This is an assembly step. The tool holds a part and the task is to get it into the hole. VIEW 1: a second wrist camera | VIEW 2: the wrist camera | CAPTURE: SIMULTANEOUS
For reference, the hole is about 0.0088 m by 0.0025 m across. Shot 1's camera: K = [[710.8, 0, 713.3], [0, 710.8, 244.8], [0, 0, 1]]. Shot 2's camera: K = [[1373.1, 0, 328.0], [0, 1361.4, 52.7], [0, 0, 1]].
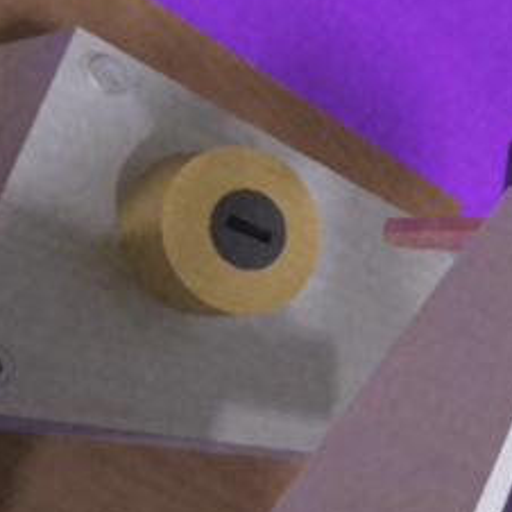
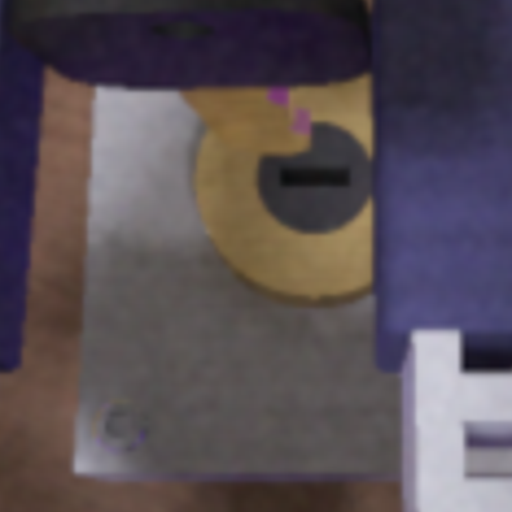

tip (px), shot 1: (392,236)
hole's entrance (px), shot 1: (249,229)
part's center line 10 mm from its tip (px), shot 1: (441,235)
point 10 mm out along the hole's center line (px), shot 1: (293,225)
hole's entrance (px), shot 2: (315,177)
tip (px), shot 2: (278,142)
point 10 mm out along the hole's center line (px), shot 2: (314,156)
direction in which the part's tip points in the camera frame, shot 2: [0.08, 0.23, 0.97]
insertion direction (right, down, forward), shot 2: [0.00, 0.33, 0.94]
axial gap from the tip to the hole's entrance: 35 mm
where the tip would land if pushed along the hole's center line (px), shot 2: (288,219)
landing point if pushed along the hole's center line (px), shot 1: (223,251)
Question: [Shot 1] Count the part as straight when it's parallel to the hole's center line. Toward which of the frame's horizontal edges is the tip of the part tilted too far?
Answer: Toward the top edge
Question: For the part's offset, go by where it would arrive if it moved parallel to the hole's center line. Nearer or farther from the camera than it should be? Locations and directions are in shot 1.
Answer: nearer
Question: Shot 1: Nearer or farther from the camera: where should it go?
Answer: farther
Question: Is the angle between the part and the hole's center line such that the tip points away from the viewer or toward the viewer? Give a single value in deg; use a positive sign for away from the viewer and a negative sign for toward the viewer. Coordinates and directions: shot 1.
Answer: 7
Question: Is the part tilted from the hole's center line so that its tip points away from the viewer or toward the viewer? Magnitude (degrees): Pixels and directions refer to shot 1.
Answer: away, 7°
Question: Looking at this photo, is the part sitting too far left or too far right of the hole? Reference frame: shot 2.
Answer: It's sitting too far left.
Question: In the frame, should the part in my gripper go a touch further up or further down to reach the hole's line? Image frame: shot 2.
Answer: up
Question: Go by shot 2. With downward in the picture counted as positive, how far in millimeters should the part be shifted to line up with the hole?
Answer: -5 mm
